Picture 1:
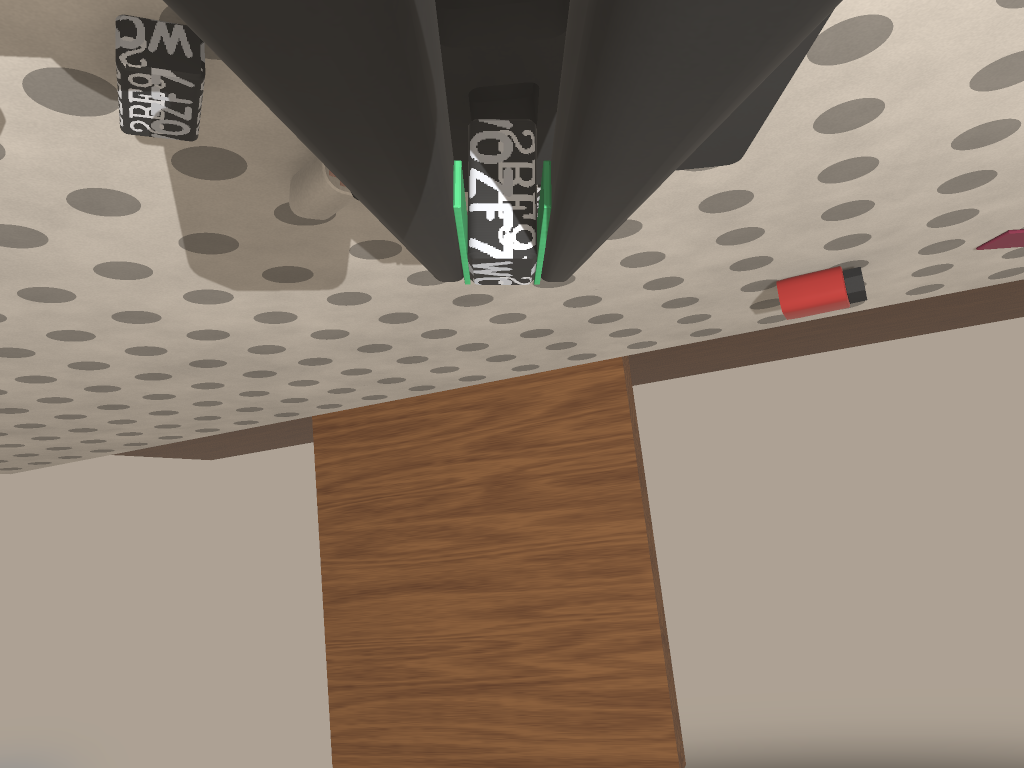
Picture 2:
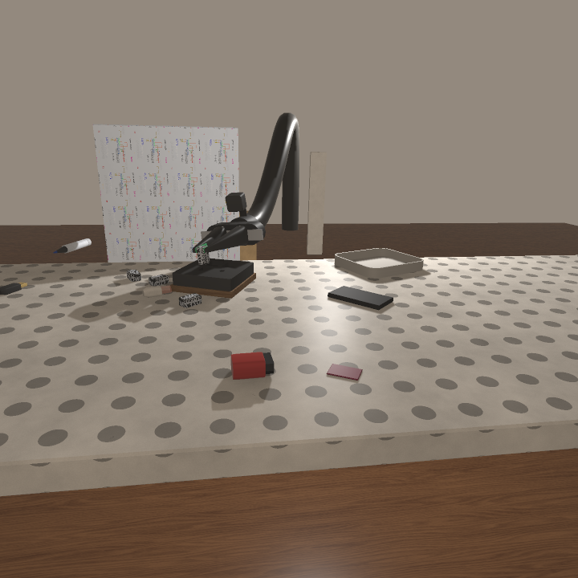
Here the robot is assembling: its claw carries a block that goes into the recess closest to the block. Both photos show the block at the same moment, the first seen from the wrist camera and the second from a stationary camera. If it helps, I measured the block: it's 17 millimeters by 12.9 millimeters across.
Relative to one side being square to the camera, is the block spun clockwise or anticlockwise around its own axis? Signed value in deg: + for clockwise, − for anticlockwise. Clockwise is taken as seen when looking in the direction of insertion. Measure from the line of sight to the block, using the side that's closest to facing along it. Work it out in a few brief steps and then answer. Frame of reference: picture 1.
Across its tip, its midline runs from (474, 139) to (530, 139)
Square to the camera, that would run from (474, 139) to (530, 139)
So it's rolled about 0°
Final answer: 0

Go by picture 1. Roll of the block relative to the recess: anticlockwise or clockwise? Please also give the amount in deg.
1 degree clockwise

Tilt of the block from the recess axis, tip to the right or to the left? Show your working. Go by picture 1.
Tip at (502, 139)
20 mm back along its center line: (502, 233)
If it were straight, that would be at (513, 233)
The difference has a component of 10.9 px to the left
At about 5.15 px/mm, that's 10.9 / 5.15 = 2.1 mm
Its tail end leans asin(2.1 / 20) = 6° that way, so its tip points to the right
Final answer: right

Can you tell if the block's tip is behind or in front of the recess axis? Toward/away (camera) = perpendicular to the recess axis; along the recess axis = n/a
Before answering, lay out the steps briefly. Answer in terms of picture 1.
Picture 1: tip at (502, 139), recess at (504, 110)
Picture 2: tip at (204, 263), recess at (204, 269)
Let g be the gap along the axis, d the offset away from picture 1's camera, and s the offset to the right in picture 1
s ≈ -1.1 mm
In picture 1 it looks 5.4 mm out along the axis: 0.86 g + 0.51 d = 5.4
In picture 2 it looks 8.4 mm out along the axis: 0.96 g - 0.25 d - 0.11 s = 8.4
Solving: g = 7.9 mm, d = -2.7 mm
Final answer: in front

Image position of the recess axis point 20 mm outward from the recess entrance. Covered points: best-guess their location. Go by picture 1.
(514, 200)

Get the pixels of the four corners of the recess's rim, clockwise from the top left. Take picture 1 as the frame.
(467, 88), (539, 81), (536, 129), (472, 136)

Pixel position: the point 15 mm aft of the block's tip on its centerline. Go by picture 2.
(203, 254)

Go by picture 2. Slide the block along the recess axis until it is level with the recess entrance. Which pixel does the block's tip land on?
(204, 268)

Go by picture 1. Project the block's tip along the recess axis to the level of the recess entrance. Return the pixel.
(498, 103)
